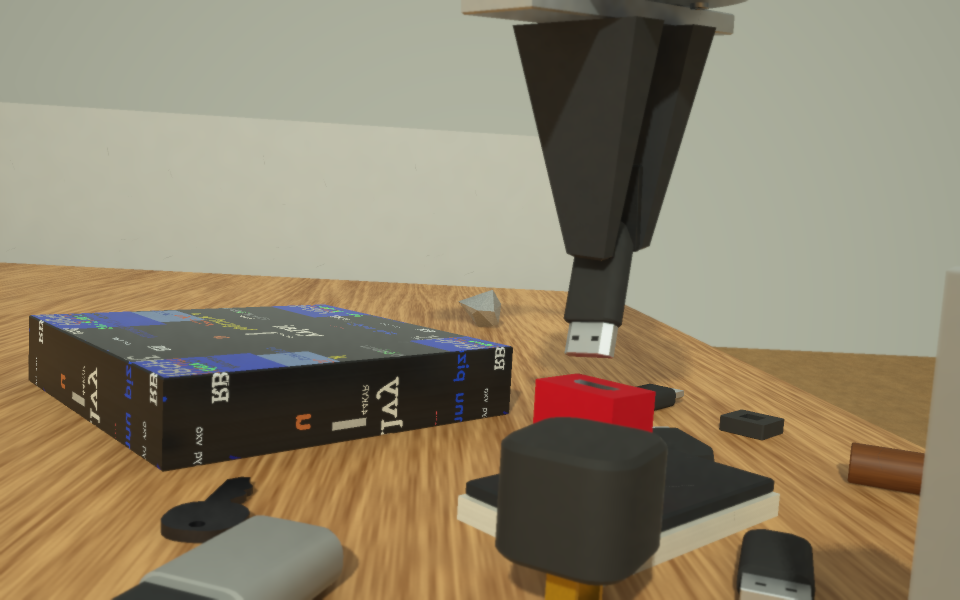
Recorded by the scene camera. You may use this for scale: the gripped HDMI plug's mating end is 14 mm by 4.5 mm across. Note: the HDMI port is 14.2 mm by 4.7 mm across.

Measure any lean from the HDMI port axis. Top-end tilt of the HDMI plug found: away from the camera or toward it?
The top end is tilted 21° away from the camera.

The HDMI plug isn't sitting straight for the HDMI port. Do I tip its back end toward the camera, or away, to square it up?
Toward

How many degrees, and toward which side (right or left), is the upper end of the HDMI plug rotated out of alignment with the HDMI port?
5° to the right

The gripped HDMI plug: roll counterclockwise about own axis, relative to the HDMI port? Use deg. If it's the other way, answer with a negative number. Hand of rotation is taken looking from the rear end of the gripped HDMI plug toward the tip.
8

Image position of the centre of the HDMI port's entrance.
(594, 385)

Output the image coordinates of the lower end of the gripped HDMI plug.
(586, 355)

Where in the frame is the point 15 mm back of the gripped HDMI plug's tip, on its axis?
(595, 302)

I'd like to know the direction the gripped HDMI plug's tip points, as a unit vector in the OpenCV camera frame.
[-0.19, 0.95, -0.24]

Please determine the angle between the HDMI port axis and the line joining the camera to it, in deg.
79

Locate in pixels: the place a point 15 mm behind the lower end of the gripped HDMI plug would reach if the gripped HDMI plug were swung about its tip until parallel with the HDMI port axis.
(590, 300)

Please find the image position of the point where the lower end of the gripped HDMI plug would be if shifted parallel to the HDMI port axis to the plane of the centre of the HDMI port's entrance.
(584, 382)
